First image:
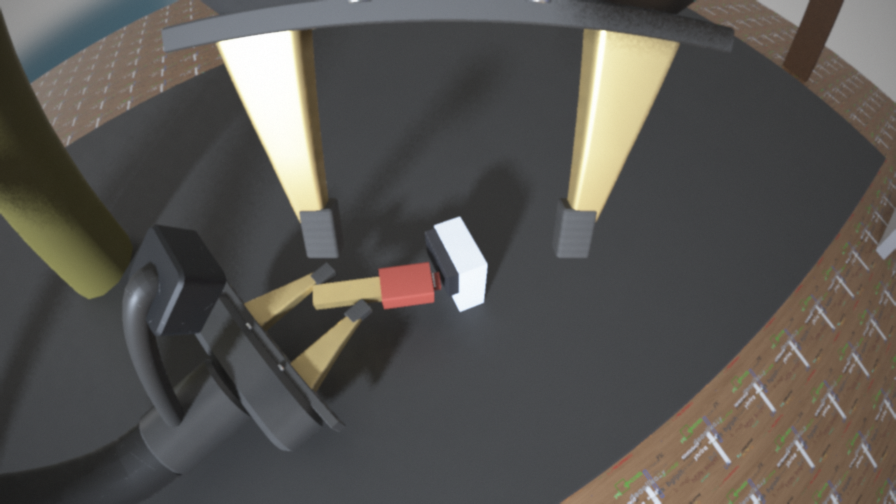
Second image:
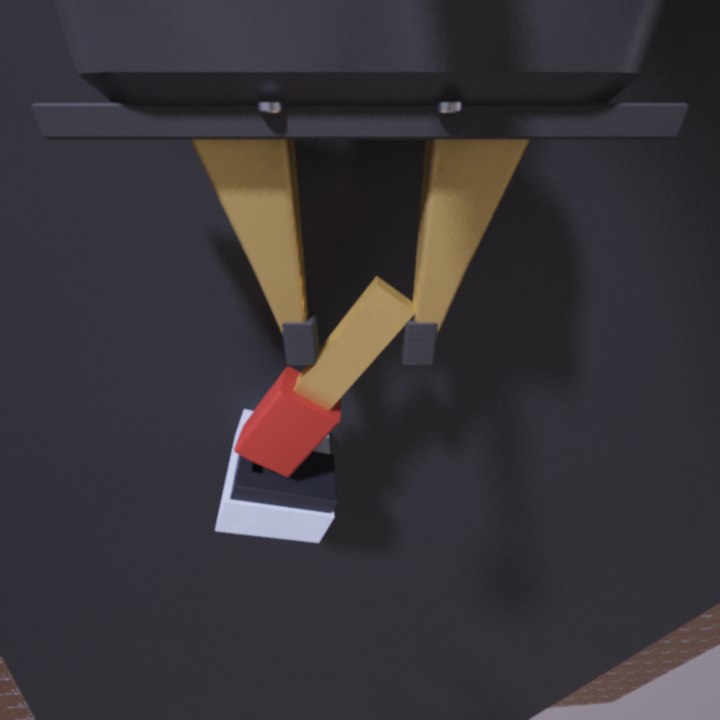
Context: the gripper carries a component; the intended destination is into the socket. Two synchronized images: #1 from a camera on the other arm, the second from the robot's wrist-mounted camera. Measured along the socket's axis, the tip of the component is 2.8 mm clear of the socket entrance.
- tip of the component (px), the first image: (439, 280)
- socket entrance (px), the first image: (441, 274)
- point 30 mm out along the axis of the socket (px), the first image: (397, 290)
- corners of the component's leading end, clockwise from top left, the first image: (438, 272), (441, 285), (440, 289), (438, 276)
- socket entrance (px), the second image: (267, 466)
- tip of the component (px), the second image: (259, 458)
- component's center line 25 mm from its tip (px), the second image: (293, 416)
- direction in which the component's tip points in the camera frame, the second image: [-0.59, 0.69, 0.42]
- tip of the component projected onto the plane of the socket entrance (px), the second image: (257, 463)
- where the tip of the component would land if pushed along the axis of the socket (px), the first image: (443, 279)
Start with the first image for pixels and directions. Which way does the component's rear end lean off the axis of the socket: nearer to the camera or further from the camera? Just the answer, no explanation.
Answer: further
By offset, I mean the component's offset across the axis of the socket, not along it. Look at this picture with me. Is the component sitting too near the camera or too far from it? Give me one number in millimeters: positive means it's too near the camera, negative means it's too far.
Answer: +1.3 mm
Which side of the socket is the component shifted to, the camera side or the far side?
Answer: The camera side, 1.3 mm.
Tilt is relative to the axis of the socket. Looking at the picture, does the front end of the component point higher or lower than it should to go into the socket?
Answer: lower
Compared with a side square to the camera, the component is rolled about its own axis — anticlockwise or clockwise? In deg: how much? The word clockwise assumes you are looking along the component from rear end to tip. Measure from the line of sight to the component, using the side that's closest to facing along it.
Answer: Hard to tell from this view: probably between 17 degrees anticlockwise and 48 degrees anticlockwise. A closer look or another angle would help.
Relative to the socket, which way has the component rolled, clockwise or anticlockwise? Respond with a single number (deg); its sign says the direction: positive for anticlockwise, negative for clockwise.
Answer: -7
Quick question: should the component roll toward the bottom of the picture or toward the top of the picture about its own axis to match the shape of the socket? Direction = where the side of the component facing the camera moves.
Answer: up
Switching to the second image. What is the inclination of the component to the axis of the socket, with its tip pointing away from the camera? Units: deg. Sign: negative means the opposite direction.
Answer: -1
